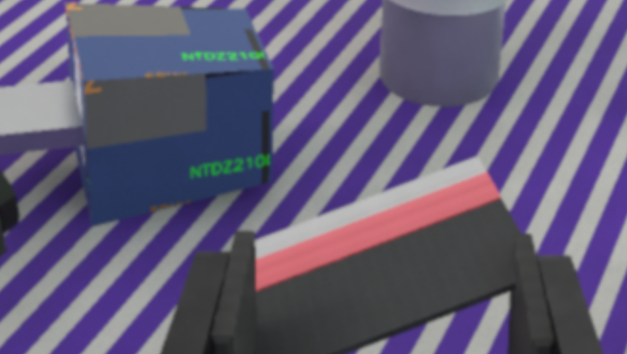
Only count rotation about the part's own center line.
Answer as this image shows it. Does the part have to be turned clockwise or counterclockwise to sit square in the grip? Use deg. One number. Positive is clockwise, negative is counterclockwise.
19
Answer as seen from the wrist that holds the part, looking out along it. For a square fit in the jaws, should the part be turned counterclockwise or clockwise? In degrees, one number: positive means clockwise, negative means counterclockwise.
19
